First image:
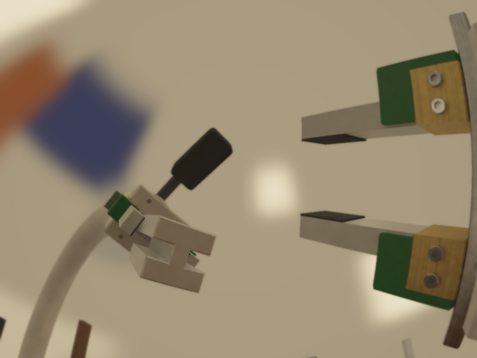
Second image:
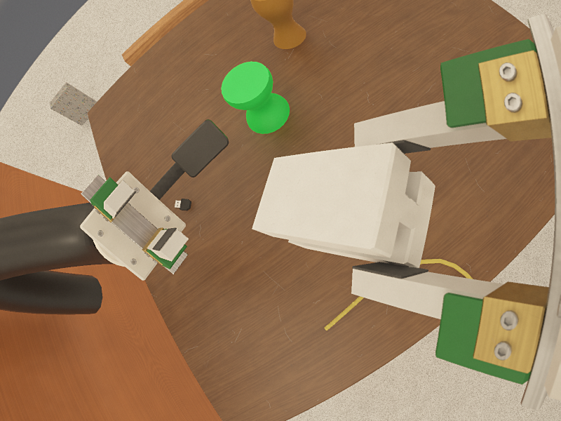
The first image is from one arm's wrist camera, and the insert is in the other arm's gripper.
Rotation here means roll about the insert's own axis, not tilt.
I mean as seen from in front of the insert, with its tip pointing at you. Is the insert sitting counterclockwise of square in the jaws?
Yes
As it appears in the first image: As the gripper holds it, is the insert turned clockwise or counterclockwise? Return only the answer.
Counterclockwise
